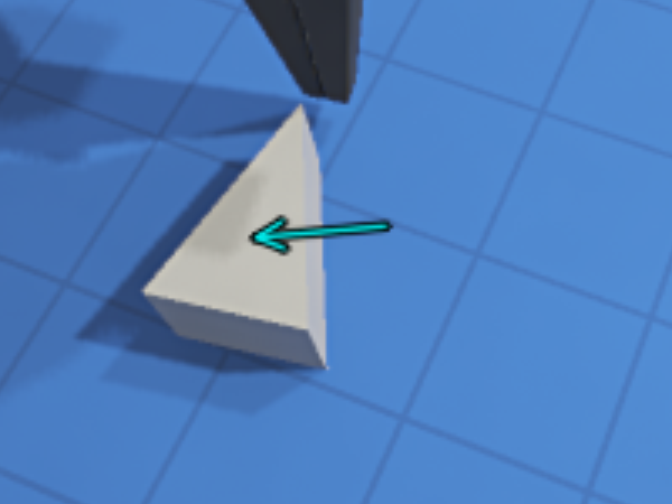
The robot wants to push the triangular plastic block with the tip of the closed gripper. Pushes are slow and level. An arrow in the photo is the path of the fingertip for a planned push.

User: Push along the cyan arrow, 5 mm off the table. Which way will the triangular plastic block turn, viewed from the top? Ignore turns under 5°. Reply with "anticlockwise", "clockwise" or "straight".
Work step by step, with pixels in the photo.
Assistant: The push goes from (386, 226) to (256, 237).
In the photo, it goes mostly left.
The center of mass is at (264, 262). Projected to the push's height, it's at (271, 277).
The push's line passes above the center of mass.
Pushing left, above the center of mass, turns it counterclockwise.
Answer: anticlockwise
